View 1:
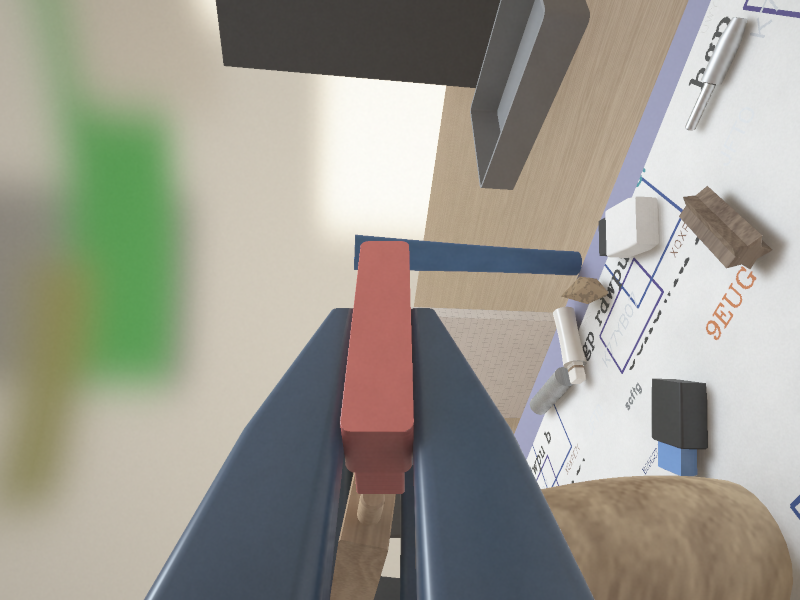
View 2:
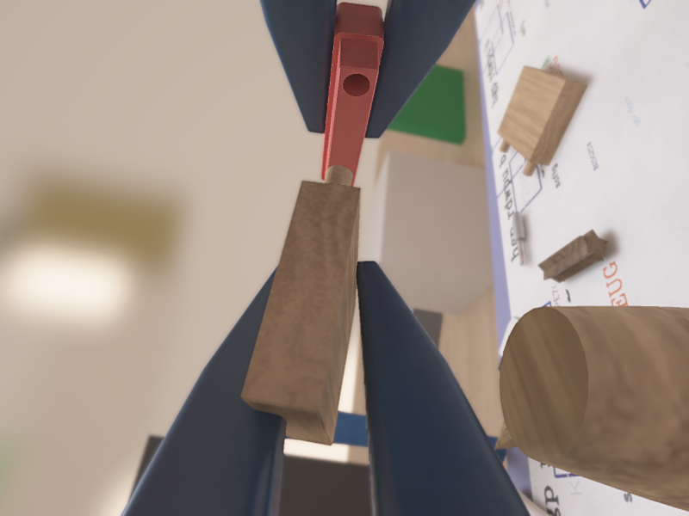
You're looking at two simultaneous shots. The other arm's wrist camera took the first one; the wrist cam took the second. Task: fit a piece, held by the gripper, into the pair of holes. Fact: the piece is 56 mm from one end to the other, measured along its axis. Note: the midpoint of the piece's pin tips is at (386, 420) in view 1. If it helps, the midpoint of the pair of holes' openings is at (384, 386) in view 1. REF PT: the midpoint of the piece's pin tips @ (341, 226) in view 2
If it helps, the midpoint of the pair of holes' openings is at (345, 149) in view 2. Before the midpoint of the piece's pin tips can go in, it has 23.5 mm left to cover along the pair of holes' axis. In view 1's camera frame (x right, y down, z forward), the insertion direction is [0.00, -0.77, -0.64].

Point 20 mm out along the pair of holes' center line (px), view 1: (385, 433)
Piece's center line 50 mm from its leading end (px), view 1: (368, 505)
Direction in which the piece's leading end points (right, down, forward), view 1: [0.15, -0.77, -0.62]
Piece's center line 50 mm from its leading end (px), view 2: (305, 401)
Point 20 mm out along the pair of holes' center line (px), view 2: (344, 203)
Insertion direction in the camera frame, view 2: [0.02, -0.89, 0.46]
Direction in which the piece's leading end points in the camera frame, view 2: [0.17, -0.86, 0.48]
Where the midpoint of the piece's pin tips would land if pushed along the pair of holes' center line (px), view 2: (343, 164)
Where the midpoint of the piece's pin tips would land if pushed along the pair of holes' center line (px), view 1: (384, 366)

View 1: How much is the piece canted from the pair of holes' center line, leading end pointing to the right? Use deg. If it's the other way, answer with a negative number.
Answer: +9

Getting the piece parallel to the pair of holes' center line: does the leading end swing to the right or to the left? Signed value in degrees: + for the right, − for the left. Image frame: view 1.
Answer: -9

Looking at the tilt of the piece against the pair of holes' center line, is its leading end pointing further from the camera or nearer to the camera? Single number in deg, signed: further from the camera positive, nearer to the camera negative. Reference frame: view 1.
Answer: 0

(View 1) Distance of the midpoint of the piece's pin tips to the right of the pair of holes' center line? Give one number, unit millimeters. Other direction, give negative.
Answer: +0.4

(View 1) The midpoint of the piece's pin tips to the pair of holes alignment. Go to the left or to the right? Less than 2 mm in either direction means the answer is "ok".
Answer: ok

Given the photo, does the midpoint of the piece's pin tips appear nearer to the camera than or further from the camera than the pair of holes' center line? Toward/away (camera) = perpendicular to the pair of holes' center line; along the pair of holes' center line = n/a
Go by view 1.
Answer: Further

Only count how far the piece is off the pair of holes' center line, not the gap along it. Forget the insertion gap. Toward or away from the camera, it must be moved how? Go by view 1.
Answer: Toward the camera

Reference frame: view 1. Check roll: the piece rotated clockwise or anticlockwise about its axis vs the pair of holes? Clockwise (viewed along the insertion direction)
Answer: Anticlockwise

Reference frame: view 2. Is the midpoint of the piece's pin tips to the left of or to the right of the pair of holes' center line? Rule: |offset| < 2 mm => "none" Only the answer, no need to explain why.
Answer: none

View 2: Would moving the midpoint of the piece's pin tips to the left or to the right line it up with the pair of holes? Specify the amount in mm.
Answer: Right, 0.6 mm
